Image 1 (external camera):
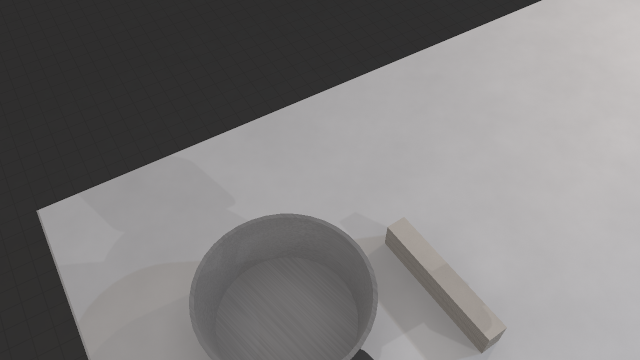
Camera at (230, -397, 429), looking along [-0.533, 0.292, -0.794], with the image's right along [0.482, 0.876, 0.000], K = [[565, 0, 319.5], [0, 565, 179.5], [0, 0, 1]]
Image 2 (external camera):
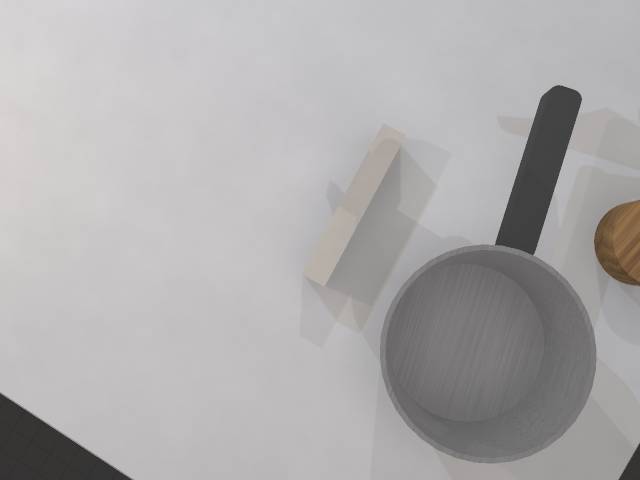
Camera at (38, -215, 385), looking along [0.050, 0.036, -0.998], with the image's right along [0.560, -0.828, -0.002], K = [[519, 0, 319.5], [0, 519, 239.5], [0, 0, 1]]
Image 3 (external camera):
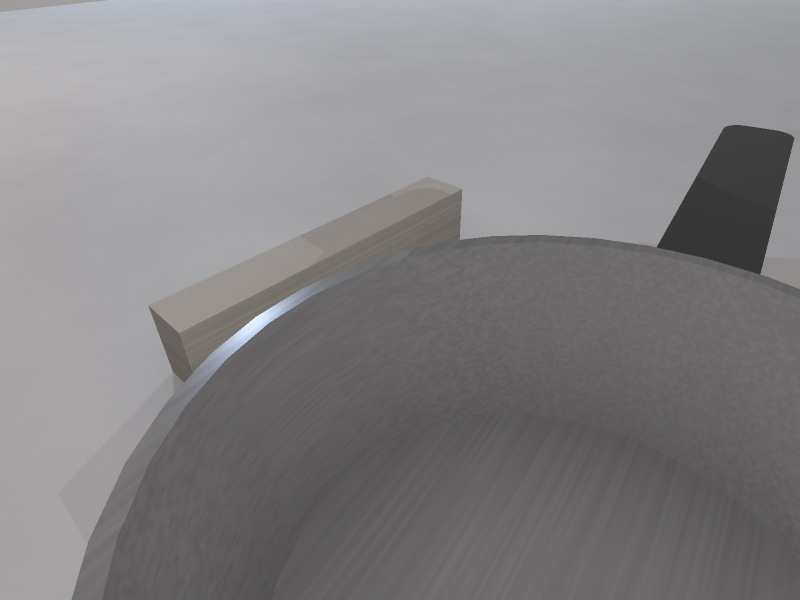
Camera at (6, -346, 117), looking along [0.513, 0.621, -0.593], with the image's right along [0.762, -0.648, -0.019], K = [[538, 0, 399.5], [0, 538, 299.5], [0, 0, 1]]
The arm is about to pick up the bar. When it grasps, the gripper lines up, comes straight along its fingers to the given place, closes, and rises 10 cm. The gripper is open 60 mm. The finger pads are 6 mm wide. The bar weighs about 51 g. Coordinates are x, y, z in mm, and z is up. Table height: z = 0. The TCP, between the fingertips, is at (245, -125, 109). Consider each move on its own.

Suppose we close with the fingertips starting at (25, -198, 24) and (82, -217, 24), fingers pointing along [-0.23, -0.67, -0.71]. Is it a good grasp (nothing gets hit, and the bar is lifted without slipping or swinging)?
No.

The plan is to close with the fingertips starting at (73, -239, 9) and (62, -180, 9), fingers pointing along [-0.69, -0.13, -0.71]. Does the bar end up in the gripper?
Yes.

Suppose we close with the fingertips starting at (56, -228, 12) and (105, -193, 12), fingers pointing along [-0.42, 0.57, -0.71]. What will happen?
A finger hits the pan on the way in.

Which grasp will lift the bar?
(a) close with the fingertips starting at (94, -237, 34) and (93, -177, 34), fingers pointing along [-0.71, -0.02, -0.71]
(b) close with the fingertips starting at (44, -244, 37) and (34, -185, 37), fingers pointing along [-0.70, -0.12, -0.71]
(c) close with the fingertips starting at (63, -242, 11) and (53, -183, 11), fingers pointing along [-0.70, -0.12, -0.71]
(c)
